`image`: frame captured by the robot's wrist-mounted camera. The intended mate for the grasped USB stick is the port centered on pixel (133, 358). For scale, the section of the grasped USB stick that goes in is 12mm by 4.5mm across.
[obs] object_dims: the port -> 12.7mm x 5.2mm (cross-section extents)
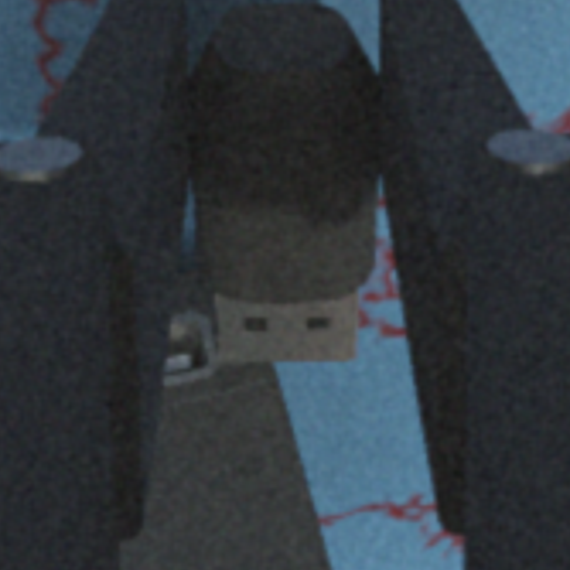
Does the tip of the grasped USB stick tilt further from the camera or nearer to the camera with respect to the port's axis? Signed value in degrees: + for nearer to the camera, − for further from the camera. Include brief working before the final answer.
If it were straight, the grasped USB stick would be seen about 35° from end-on
It's seen about 35° from end-on
Its back end leans 35 - 35 = 0°
Answer: 0

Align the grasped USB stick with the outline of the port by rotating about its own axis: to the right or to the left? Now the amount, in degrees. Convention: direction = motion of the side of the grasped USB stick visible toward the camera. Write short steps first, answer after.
Across its tip, its midline runs from (219, 342) to (355, 340)
Matched to the port, that would run from (220, 356) to (353, 327)
So it's rolled about 13° to the left
Answer: 13 degrees right

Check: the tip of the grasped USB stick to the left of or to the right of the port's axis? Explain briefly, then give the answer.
Tip at (287, 341), port at (133, 358)
Gap along the axis ≈ 1.8 mm
Pushed straight in, it lands at (287, 353)
Its miss has a component of 153.9 px to the right
Scale that way ≈ 11.33 px/mm
Offset = 153.9 / 11.33 = 13.6 mm
Answer: right

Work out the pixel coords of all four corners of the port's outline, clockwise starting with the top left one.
(58, 348), (198, 319), (210, 367), (66, 398)

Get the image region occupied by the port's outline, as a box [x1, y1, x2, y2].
[58, 319, 210, 398]

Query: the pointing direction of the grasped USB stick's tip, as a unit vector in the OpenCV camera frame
[0.01, 0.78, 0.63]

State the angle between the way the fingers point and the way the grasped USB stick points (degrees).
64

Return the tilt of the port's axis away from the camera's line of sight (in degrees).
35

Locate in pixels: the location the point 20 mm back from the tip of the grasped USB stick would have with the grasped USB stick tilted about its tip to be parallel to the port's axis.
(285, 192)

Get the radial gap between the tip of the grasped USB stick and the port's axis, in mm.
13.6
